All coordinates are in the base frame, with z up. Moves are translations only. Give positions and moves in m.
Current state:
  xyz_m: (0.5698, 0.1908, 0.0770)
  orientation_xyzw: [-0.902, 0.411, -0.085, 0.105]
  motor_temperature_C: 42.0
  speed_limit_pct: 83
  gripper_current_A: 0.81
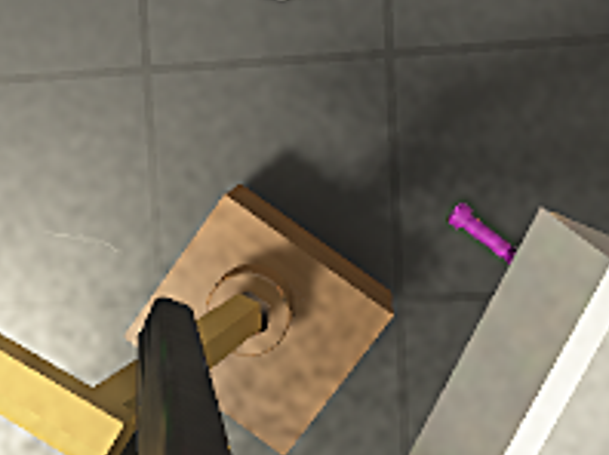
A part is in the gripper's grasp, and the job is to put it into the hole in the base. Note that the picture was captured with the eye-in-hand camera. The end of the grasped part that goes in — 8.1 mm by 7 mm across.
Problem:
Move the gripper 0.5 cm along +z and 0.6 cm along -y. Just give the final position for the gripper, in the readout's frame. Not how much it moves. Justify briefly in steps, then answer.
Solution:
Now at (0.5698, 0.1908, 0.0770)
Move by (0.0000, -0.0060, 0.0050)
x: 0.5698 + 0.0000 = 0.5698
y: 0.1908 - 0.0060 = 0.1848
z: 0.0770 + 0.0050 = 0.0820
Answer: (0.5698, 0.1848, 0.0820)
